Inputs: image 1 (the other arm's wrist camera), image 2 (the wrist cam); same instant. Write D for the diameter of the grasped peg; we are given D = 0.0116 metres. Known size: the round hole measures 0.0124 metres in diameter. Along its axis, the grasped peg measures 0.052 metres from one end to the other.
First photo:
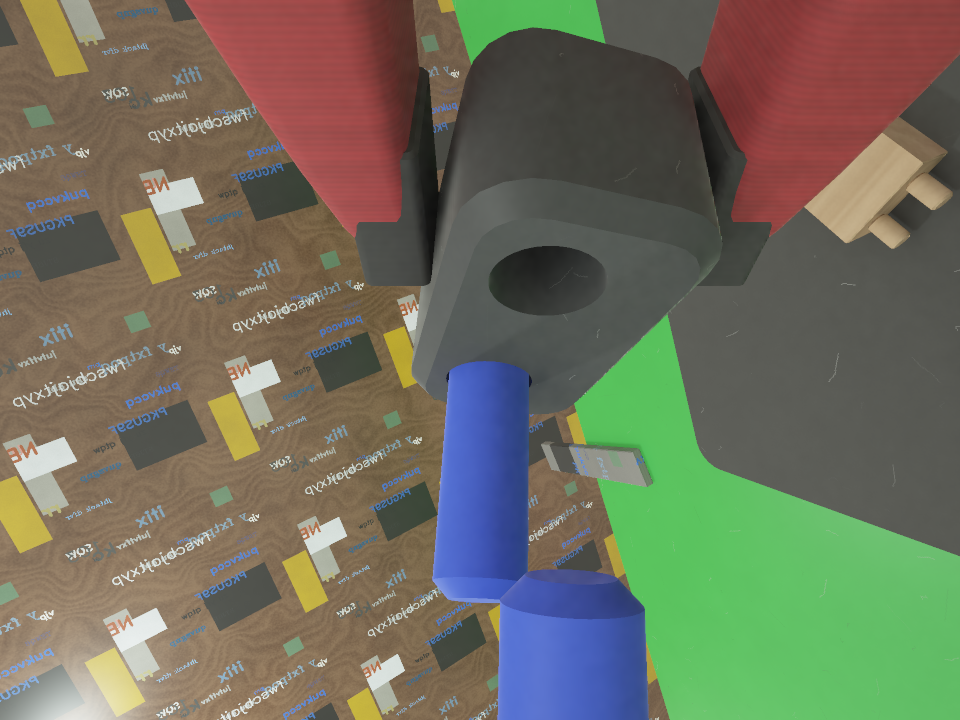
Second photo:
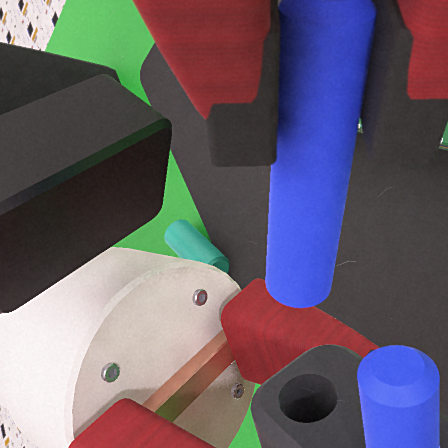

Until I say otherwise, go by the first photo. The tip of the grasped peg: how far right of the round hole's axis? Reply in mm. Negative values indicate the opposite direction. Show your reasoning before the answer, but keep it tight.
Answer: Tip at (570, 576), round hole at (547, 284)
Gap along the axis ≈ 28.5 mm
Pushed straight in, it lands at (562, 290)
Its miss has a component of 15.3 px right
Scale that way ≈ 9.51 px/mm
Offset = 15.3 / 9.51 = 1.6 mm
Final answer: 1.6

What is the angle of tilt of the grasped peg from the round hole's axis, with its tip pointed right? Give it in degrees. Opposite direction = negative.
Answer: 1

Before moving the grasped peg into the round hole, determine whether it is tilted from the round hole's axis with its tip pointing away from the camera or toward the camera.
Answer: Toward

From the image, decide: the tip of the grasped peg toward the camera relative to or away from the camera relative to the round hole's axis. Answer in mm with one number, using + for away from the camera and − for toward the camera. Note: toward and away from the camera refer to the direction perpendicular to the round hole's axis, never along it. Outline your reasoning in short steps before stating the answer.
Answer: The first photo: tip at (570, 576), round hole at (547, 284)
The second photo: tip at (297, 289), round hole at (307, 397)
Let g be the gap along the axis, d the offset away from the first photo's camera, and s the offset to the right in the first photo
s ≈ 1.6 mm
In the first photo it looks 24.0 mm out along the axis: 0.81 g + 0.58 d - 0.01 s = 24.0
In the second photo it looks 18.4 mm out along the axis: 0.63 g - 0.46 d + 0.62 s = 18.4
Solving: g = 28.7 mm, d = 1.4 mm
Final answer: 1.4
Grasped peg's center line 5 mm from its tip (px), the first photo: (571, 642)
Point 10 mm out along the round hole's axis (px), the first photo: (548, 369)
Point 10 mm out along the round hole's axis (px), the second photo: (301, 364)
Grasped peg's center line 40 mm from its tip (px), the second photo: (319, 85)
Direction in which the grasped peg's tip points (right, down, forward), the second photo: [-0.01, 0.74, 0.67]
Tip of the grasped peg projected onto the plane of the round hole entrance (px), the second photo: (317, 393)

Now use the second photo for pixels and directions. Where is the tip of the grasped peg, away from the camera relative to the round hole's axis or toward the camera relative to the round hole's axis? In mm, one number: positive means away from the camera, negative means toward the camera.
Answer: 0.5

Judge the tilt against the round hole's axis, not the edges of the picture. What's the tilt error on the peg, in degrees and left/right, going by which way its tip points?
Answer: 11° left

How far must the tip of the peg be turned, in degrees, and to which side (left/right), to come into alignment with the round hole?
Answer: 11 degrees, right

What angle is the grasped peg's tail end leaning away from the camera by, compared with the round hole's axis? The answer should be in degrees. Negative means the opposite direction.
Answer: -9
